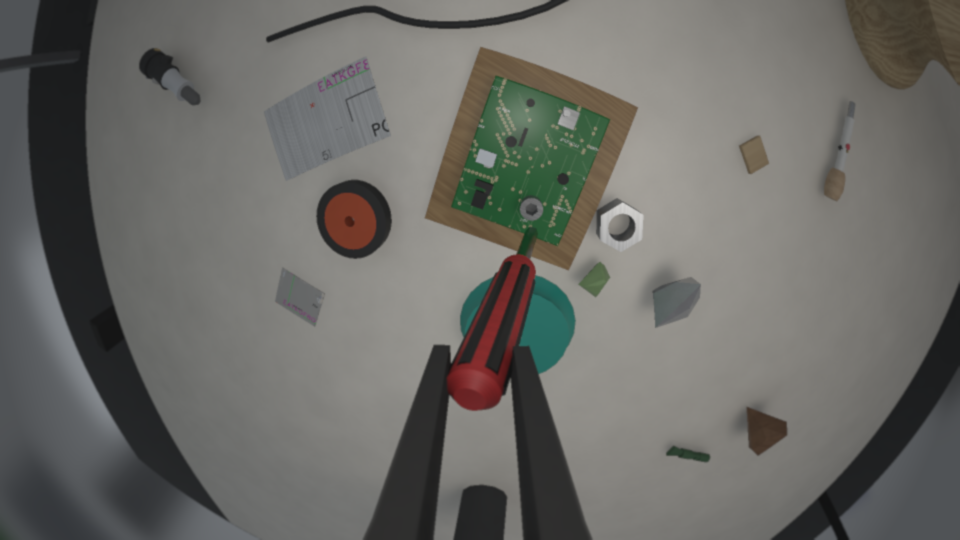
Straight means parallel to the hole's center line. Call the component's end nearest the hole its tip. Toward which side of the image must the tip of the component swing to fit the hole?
Left

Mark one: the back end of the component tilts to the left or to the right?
left

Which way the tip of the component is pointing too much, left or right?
It points too much to the right.

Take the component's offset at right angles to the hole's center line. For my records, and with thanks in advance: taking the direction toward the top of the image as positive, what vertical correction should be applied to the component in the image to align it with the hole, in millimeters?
+6.8 mm

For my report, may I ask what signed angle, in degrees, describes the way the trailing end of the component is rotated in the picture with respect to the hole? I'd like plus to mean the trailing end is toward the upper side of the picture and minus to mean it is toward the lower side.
-4°

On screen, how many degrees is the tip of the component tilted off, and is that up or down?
4°, up

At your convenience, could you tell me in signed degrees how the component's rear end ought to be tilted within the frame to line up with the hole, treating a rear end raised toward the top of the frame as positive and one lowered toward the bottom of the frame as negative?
+4°
